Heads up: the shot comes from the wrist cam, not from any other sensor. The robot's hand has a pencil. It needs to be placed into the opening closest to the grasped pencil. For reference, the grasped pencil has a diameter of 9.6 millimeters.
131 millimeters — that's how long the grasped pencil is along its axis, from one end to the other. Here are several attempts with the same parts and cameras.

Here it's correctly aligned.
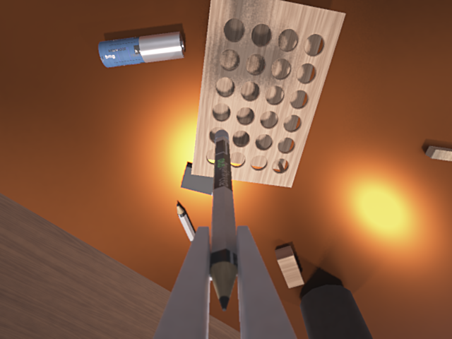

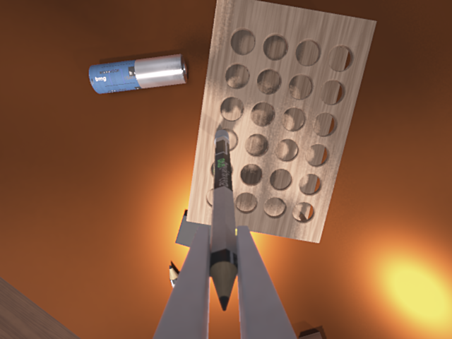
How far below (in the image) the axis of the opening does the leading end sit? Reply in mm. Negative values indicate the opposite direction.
-3

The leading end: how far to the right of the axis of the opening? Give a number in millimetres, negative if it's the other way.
-3

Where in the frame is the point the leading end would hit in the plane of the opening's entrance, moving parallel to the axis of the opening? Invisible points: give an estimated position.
(222, 135)

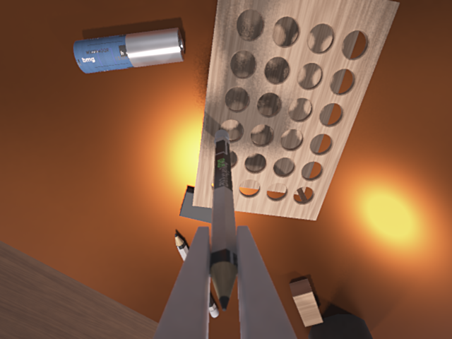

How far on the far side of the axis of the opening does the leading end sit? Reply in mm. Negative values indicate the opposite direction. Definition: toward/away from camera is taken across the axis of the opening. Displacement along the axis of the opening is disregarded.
+2

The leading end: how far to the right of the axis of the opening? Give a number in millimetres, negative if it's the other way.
-7

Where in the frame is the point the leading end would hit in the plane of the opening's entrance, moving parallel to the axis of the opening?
(221, 135)
